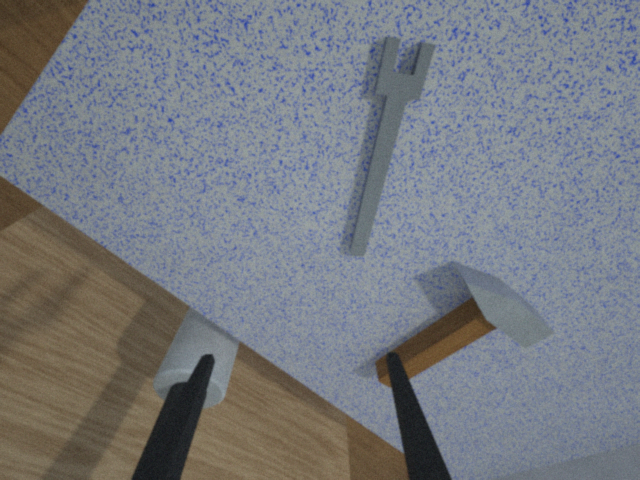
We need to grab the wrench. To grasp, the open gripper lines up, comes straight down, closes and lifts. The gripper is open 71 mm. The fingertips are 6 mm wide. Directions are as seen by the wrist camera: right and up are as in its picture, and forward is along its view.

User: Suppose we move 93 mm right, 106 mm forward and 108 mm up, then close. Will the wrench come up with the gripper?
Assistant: No
